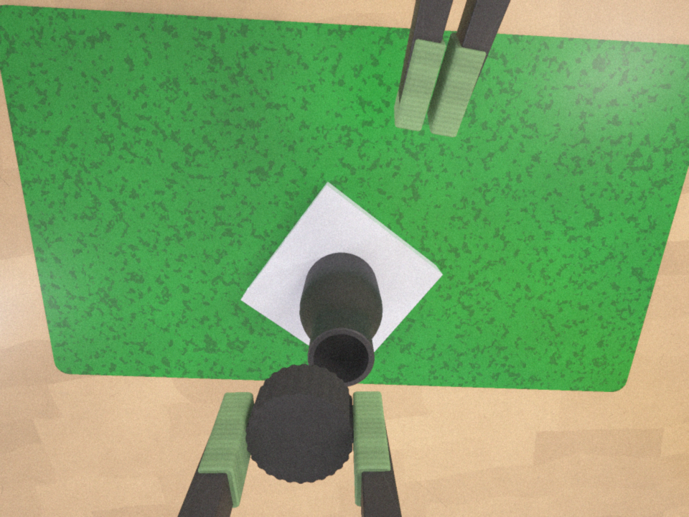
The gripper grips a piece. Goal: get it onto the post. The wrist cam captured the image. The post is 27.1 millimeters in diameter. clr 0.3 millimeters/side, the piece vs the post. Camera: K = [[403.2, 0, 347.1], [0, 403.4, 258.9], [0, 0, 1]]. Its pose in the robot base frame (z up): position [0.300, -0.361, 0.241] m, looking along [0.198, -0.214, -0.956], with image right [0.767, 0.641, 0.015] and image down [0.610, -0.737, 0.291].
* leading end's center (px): [304, 406]
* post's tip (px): [341, 359]
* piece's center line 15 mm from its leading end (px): [300, 437]
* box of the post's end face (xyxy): [308, 329, 373, 387]
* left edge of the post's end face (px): [308, 357]
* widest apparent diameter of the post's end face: 65 px
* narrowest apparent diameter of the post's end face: 57 px
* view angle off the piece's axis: 37.0 degrees
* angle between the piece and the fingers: 9.7 degrees
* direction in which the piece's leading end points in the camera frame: [-0.01, -0.29, 0.96]
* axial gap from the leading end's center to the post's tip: 0.0255 m
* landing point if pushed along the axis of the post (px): [310, 365]
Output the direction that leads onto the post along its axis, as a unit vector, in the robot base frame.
[0.00, 0.00, -1.00]
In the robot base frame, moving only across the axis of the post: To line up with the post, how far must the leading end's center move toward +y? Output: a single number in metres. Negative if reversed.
0.0102
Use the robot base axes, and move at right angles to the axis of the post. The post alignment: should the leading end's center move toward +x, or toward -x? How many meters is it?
+x, 0.0077 m
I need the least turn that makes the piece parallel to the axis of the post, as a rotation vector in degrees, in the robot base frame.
[0, 1, 0]
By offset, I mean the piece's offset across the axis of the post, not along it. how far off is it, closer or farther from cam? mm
farther, 3.8 mm
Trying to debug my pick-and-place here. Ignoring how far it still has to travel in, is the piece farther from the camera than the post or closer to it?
Farther
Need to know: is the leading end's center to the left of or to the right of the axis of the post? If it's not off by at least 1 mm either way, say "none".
left
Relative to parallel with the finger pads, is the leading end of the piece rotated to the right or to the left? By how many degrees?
right, 0.6 degrees
